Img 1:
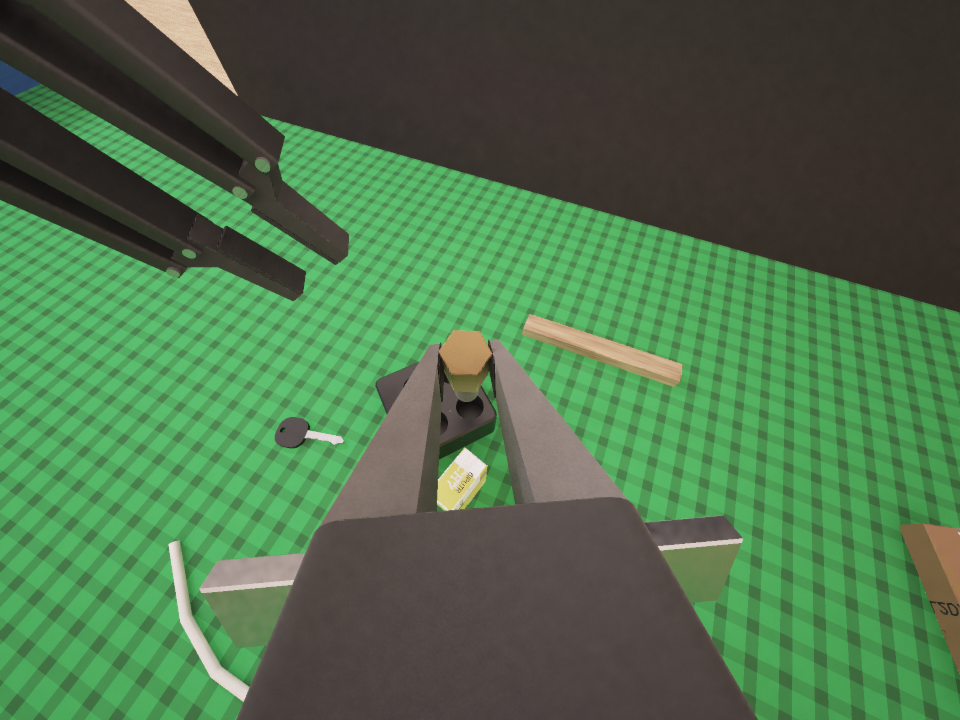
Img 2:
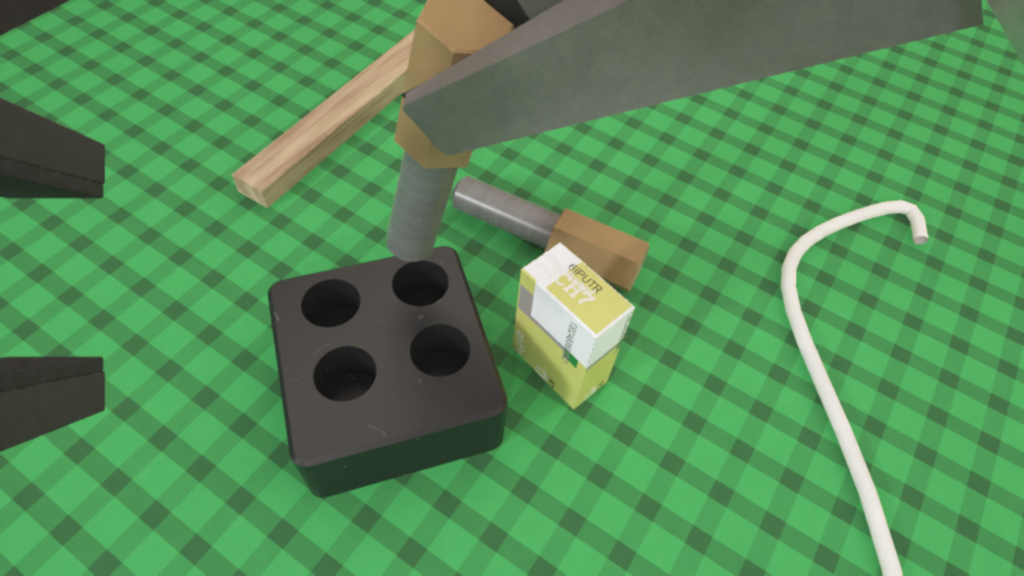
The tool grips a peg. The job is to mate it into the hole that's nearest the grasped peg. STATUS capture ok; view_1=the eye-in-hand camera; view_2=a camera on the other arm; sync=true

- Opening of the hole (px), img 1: (469, 406)
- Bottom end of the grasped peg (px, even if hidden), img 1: (466, 390)
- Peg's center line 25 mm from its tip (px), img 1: (466, 382)
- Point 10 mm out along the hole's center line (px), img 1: (469, 400)
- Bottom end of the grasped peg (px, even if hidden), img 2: (408, 245)
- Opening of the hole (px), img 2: (420, 282)
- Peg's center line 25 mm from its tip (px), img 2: (422, 192)
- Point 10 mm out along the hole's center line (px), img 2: (418, 264)
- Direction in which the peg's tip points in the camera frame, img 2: [-0.28, 0.54, 0.79]
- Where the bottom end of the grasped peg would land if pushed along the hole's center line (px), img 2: (413, 285)
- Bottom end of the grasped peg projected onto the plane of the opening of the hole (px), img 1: (467, 403)

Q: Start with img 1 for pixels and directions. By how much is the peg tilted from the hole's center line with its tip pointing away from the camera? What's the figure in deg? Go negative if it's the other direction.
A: 13

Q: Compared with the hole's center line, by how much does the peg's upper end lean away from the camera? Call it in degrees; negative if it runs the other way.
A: -13

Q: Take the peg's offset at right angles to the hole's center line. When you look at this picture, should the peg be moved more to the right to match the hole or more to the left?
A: right

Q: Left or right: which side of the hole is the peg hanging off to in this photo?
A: left

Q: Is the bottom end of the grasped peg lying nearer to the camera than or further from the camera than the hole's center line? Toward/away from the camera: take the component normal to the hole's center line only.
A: Further
